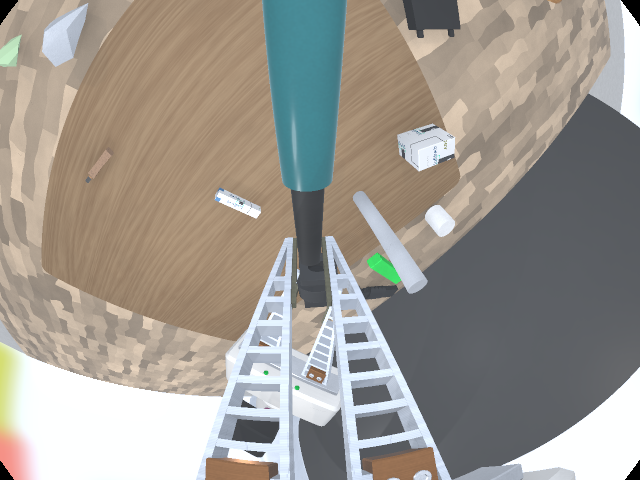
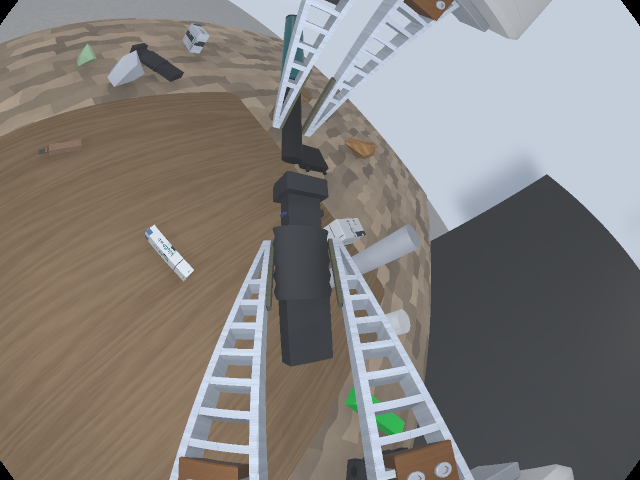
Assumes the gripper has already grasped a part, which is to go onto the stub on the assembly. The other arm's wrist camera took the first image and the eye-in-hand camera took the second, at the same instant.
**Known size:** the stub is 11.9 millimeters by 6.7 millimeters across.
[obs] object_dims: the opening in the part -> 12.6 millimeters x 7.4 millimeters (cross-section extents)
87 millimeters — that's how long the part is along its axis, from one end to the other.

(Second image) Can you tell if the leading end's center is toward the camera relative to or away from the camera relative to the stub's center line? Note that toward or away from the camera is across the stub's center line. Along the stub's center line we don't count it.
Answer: Away
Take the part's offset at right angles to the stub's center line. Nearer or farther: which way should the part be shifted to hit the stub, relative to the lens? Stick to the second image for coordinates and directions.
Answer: Nearer
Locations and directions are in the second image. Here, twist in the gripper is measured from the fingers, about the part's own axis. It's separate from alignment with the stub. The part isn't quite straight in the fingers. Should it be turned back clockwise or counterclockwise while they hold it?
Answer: It should be turned back counterclockwise, 29 degrees.
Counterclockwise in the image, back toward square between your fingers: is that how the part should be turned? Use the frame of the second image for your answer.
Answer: Yes
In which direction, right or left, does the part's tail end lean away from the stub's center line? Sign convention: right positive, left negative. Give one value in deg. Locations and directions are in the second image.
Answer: 0
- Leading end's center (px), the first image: [318, 266]
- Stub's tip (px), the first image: [309, 260]
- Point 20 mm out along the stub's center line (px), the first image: [310, 273]
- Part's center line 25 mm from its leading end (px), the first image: [317, 280]
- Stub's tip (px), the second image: [292, 160]
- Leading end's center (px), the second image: [299, 182]
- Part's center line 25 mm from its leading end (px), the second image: [301, 229]
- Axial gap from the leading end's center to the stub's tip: 11.6 mm
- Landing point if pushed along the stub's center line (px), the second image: [299, 163]
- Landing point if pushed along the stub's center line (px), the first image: [318, 258]
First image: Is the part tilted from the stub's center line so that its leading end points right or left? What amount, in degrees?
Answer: 0°
